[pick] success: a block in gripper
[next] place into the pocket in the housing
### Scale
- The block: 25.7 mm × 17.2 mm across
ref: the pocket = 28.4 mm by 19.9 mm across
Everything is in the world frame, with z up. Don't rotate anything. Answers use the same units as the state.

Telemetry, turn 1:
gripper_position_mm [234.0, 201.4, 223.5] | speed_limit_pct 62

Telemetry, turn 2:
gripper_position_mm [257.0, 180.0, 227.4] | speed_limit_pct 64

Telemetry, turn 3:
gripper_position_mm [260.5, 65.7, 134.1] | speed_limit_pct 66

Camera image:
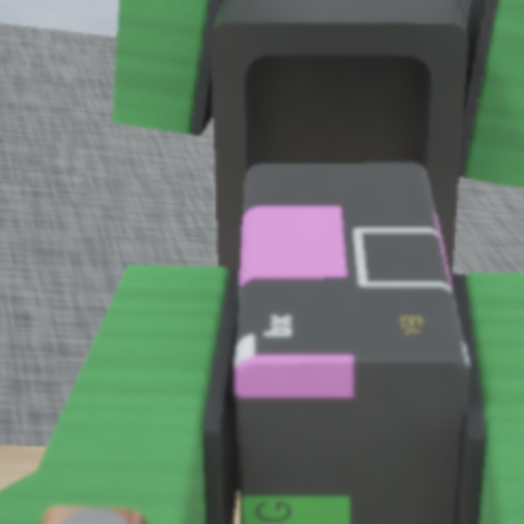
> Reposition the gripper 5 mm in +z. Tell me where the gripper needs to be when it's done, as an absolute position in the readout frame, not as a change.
[260.5, 65.7, 139.1]
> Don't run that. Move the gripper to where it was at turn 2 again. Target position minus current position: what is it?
[-3.5, 114.3, 93.3]
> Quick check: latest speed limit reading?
66%
